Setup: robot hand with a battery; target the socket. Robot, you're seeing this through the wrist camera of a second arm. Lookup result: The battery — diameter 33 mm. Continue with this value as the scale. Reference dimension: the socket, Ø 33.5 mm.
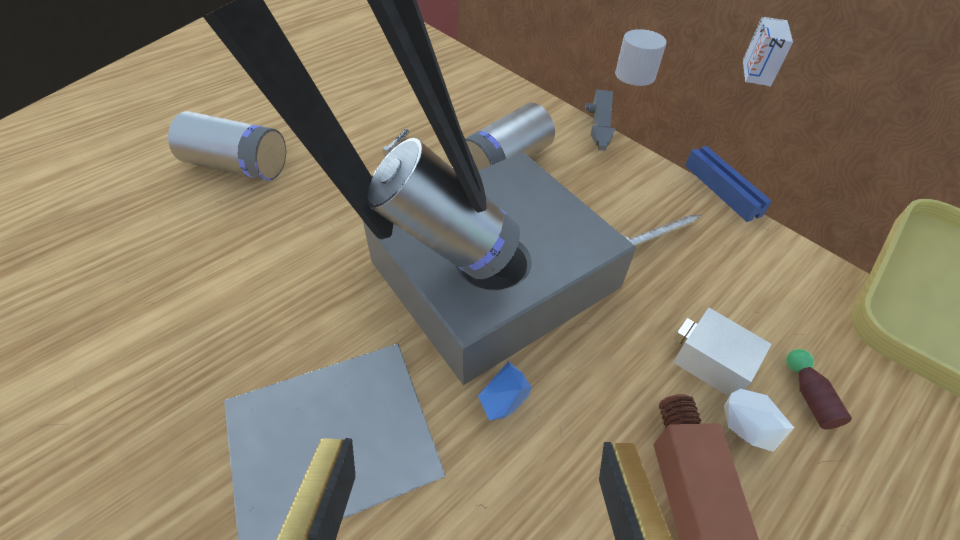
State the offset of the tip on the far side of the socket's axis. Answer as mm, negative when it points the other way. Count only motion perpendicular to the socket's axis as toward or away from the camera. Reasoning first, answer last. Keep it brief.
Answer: Tip at (492, 248), socket at (493, 260)
Gap along the axis ≈ 13.1 mm
Pushed straight in, it lands at (491, 266)
Its miss has a component of 6.2 px to the near side
Scale that way ≈ 1.55 px/mm
Offset = 6.2 / 1.55 = 4.0 mm
Answer: -4.0

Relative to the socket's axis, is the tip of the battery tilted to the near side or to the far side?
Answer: Far side

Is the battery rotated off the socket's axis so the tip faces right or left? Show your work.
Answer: Tip at (492, 248)
50 mm back along its center line: (412, 187)
If it were straight, that would be at (497, 161)
The difference has a component of 84.9 px left
At about 2.51 px/mm, that's 84.9 / 2.51 = 33.8 mm
Its top leans asin(33.8 / 50) = 43° that way, so its tip points right
Answer: Right

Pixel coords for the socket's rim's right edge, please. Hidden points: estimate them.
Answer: (527, 262)

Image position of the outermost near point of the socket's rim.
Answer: (491, 287)

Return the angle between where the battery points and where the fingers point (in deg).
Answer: 22°

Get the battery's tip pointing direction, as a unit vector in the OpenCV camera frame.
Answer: [0.65, 0.46, 0.60]
